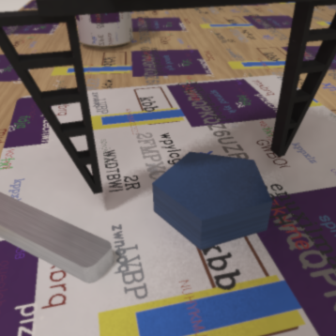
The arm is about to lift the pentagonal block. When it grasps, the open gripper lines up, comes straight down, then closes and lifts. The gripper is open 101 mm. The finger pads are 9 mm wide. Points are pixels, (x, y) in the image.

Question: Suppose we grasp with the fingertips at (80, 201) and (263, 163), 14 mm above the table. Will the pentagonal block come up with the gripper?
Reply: Yes
